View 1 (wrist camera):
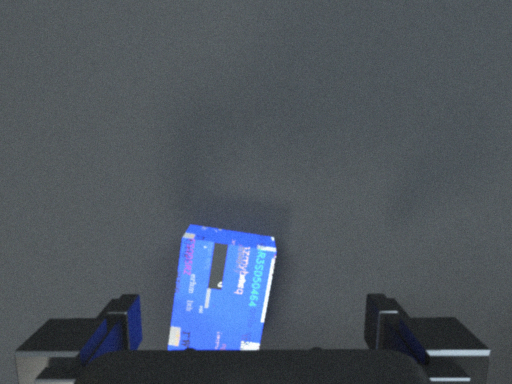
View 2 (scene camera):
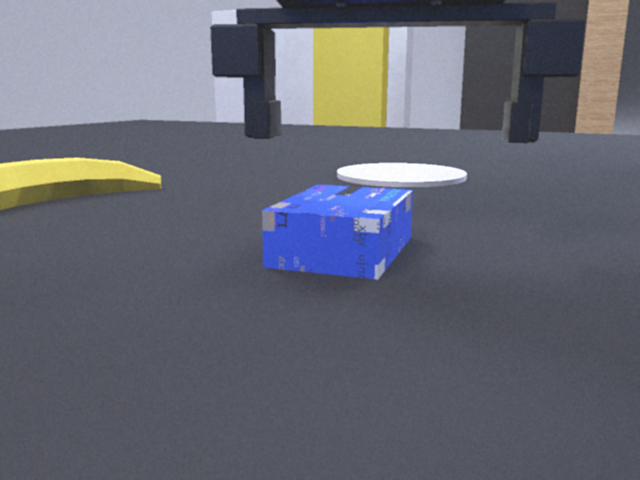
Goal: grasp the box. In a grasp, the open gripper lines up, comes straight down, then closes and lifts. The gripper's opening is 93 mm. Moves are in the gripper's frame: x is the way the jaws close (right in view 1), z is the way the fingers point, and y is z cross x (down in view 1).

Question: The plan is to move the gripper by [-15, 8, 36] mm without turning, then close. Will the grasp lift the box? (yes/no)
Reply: yes
